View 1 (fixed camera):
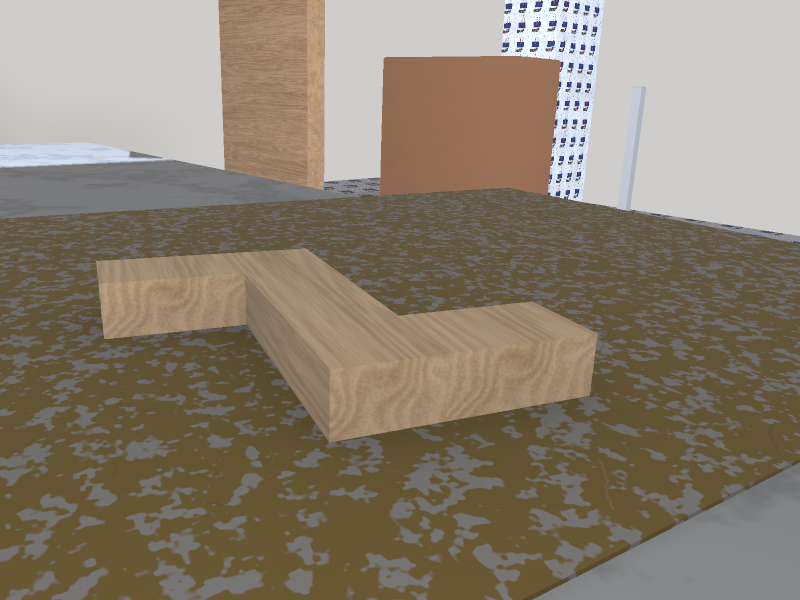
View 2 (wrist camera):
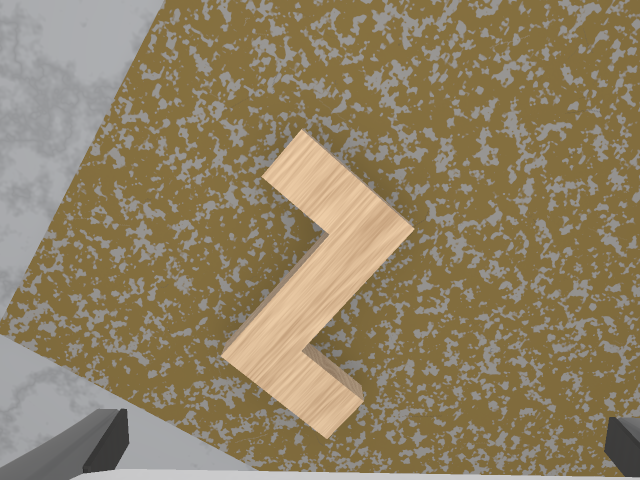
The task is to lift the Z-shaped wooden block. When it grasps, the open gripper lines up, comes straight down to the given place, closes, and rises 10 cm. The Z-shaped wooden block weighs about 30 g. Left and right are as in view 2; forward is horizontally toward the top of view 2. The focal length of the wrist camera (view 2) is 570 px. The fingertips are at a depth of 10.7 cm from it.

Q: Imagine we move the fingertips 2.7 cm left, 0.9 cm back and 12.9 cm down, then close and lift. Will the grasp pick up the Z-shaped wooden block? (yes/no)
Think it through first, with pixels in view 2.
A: Open fingertips: [168, 273] and [385, 276]
Their height above the table: 0.2 cm
Way in: clear.
The fingers overlap it by 1.2 cm from their tips.
Width at the pads: 3.0 cm
Once gripped, the pads press on it about 15° from head-on.
Weight: about 30 g
Center of mass: [315, 288], 0.5 cm horizontally from the middle of where it's gripped
The pads can hold that.
Answer: yes
